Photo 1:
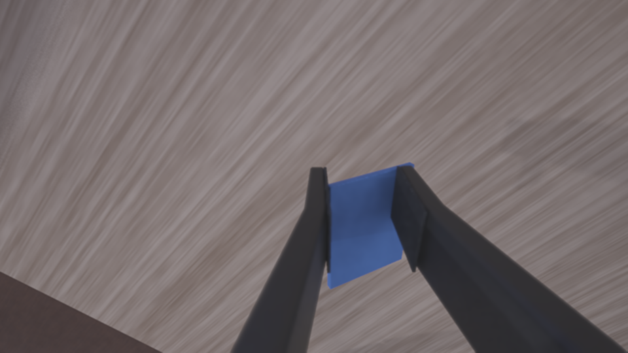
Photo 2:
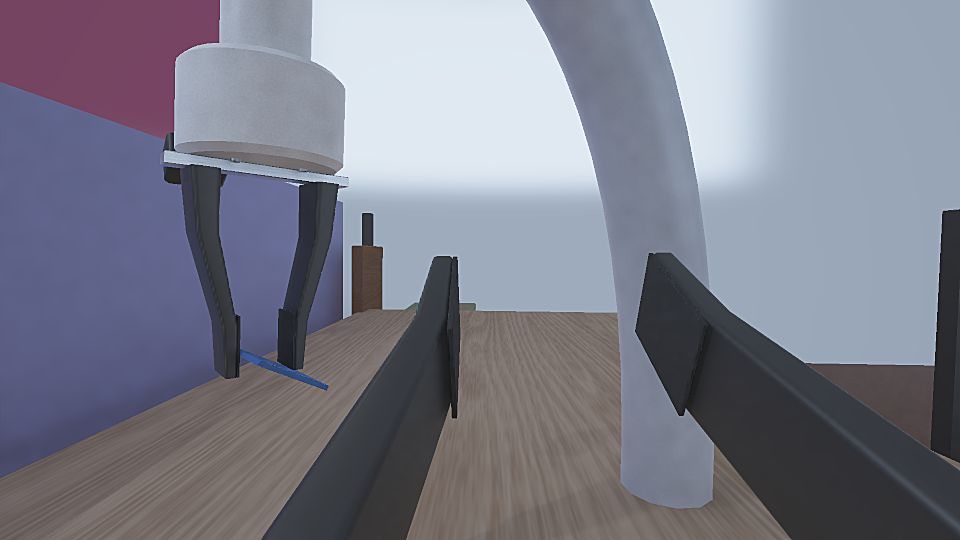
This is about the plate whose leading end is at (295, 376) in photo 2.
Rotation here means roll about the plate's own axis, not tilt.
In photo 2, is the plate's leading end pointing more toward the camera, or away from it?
Toward

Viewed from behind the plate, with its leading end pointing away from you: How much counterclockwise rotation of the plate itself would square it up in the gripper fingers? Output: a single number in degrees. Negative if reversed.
-27
